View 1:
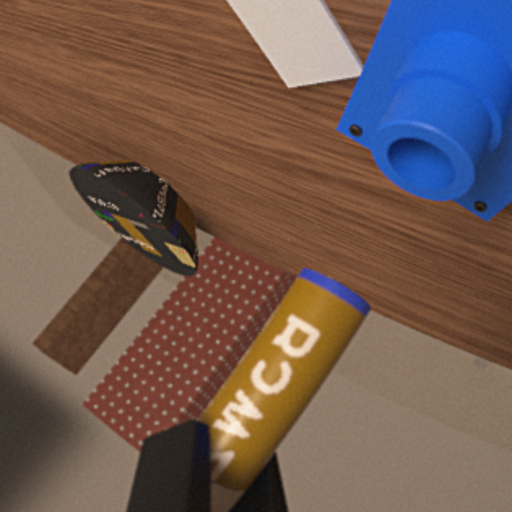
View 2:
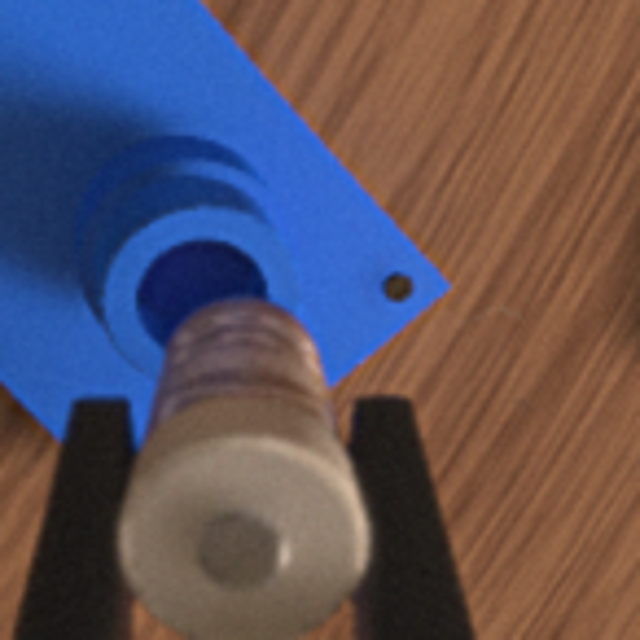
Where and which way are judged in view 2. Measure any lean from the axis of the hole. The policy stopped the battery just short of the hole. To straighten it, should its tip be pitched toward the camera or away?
Its tip should be pitched toward the camera.

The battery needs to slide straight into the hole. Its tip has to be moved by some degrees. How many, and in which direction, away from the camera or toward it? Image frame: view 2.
12.0 degrees, toward the camera.

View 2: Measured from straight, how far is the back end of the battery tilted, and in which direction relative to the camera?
12.0°, toward the camera

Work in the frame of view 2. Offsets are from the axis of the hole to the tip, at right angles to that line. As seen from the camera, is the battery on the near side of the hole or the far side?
near

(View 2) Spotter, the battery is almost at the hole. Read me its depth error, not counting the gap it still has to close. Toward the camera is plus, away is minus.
+3 mm

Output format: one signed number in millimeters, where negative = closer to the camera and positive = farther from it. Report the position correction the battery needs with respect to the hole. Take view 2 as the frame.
3

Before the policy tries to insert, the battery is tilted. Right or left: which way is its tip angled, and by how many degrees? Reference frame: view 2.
Right, 4.7 degrees

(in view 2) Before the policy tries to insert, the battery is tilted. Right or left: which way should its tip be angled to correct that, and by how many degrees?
Left, 4.7 degrees

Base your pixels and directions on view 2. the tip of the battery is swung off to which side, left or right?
right
